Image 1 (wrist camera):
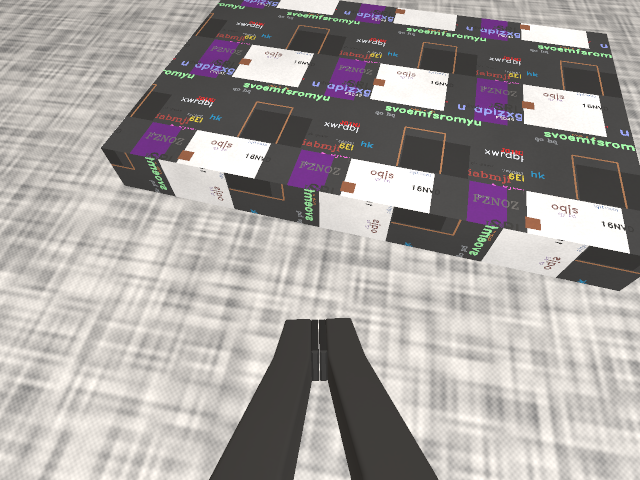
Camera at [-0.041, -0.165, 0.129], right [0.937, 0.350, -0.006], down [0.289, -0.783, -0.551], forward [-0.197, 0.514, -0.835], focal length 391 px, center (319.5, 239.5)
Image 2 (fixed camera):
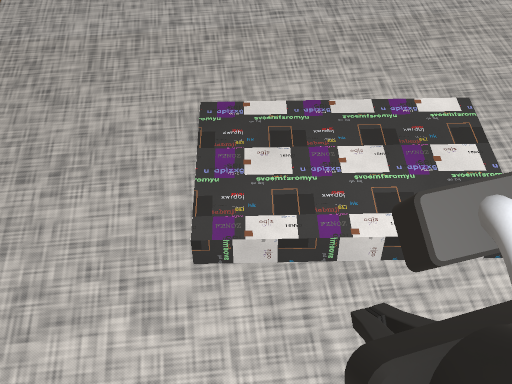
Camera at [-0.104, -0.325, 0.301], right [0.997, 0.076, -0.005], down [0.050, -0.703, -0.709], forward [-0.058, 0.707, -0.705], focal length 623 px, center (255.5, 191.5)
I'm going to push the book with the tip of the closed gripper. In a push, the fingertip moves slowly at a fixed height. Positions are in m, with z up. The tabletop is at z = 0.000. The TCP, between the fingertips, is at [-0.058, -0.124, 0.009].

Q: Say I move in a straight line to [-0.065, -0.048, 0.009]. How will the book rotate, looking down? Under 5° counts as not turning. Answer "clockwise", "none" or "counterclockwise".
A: none

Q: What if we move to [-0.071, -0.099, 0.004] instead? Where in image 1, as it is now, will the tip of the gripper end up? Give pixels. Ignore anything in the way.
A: [307, 262]

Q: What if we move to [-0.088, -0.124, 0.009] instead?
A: [233, 301]
